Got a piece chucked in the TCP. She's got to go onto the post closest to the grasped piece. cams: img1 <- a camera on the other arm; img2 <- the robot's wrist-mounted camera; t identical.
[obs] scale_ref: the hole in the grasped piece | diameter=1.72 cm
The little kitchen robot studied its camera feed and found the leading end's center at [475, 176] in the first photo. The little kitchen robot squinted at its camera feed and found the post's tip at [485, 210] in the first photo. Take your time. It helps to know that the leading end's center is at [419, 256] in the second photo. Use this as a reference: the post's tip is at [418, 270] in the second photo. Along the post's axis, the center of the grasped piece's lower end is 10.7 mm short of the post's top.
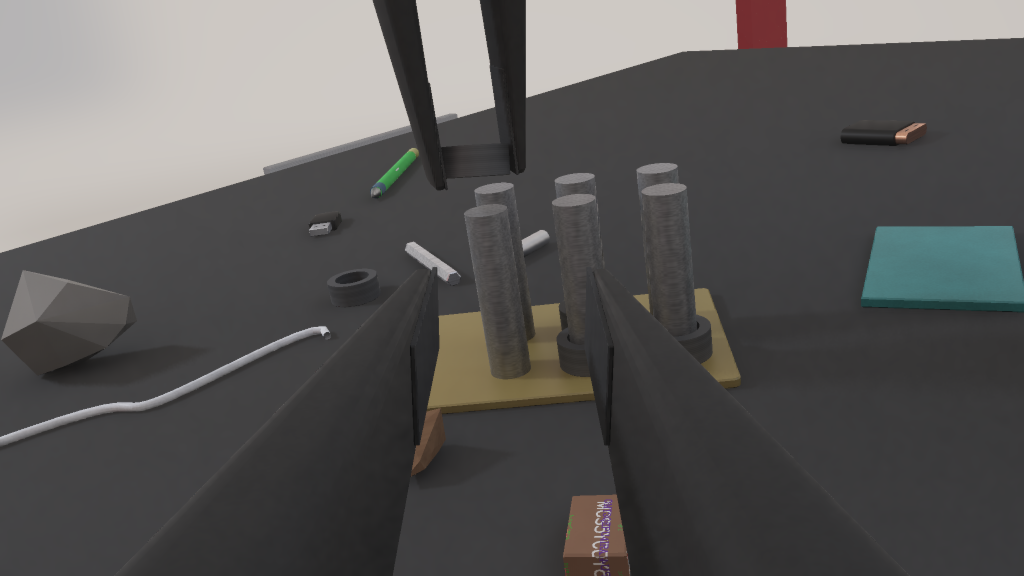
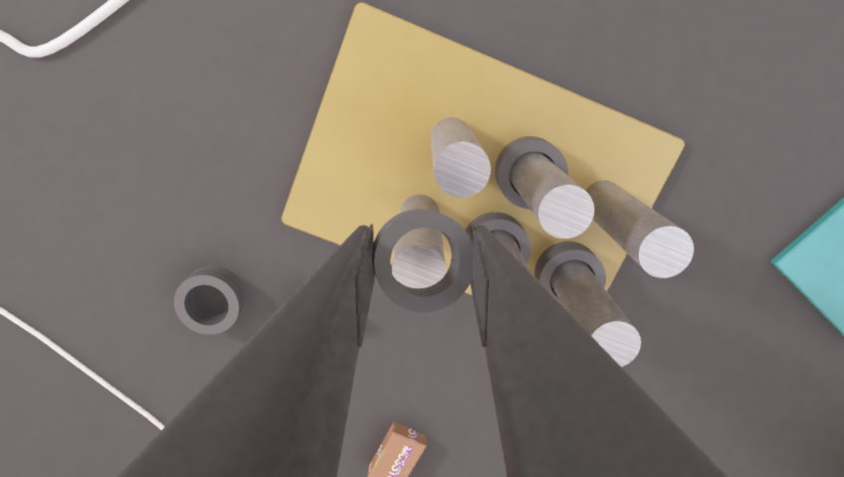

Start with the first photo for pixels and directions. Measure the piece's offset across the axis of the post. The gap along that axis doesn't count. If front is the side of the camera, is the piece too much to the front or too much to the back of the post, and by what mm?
Too much to the back, 8 mm.
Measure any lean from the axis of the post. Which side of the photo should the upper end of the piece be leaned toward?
The left.
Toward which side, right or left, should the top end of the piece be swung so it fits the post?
left
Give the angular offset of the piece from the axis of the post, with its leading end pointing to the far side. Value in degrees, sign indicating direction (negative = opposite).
-12.8
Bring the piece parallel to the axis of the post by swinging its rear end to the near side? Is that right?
Yes
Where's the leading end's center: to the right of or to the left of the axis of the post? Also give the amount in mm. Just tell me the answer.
2 mm left
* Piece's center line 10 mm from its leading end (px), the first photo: [473, 148]
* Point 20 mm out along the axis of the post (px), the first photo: [476, 155]
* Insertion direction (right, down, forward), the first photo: [0.14, 0.93, 0.35]
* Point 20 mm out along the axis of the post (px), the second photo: [418, 298]
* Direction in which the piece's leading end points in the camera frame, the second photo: [-0.14, -0.10, 0.98]
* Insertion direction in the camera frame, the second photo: [0.00, -0.30, 0.95]
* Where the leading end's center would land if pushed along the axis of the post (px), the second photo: [419, 243]
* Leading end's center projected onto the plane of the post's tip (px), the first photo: [479, 205]
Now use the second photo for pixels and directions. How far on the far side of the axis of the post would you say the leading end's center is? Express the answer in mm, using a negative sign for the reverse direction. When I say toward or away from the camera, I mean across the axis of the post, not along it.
-8
